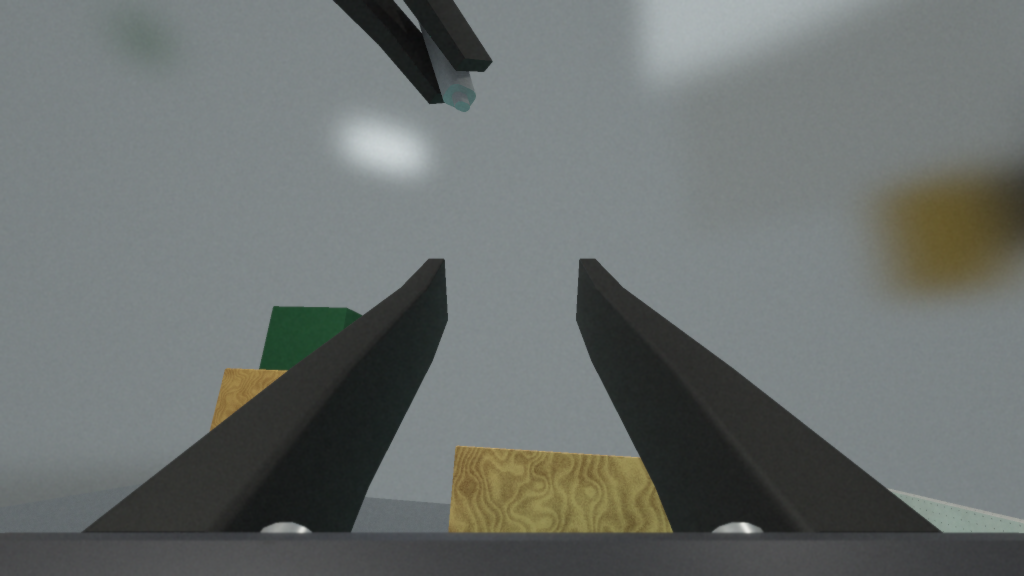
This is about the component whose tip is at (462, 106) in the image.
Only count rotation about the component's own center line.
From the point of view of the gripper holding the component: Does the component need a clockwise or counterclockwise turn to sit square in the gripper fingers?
Counterclockwise
